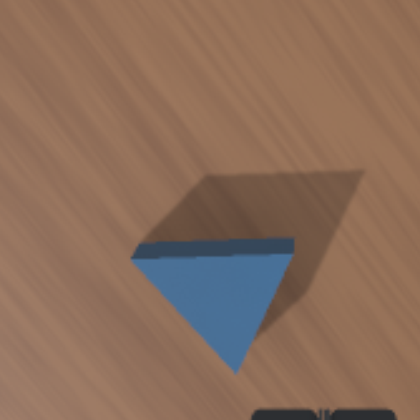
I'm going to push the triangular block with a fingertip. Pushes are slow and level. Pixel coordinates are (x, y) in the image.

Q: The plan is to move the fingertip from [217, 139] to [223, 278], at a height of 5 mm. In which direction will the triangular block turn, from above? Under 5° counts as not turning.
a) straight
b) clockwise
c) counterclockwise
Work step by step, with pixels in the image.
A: In the image, it goes mostly down.
The center of mass is at [222, 287].
The push's line passes through the center of mass.
Pushing down, through the center of mass, slides it with almost no turn.
Answer: a
